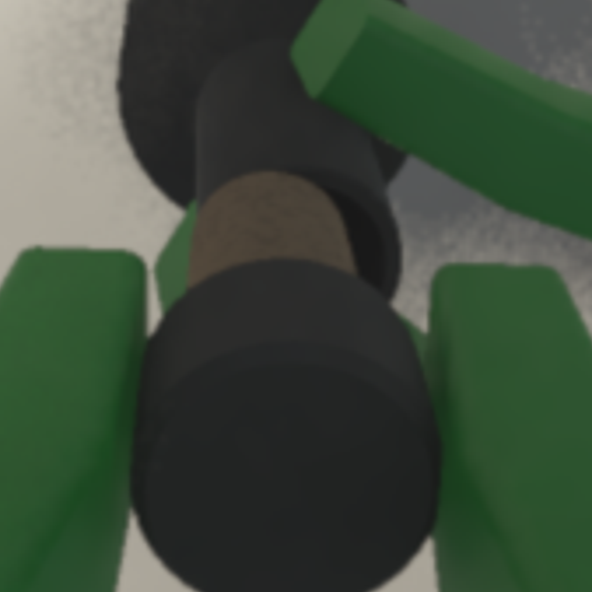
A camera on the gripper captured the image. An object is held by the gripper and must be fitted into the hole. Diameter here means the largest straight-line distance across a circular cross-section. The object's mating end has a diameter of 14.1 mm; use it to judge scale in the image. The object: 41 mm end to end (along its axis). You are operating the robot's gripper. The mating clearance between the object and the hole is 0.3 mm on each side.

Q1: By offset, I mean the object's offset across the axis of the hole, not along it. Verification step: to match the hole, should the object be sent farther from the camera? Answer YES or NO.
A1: YES
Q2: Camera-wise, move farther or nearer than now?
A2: Farther
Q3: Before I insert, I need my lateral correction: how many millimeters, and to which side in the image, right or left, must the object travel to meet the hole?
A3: 2.5 mm, right
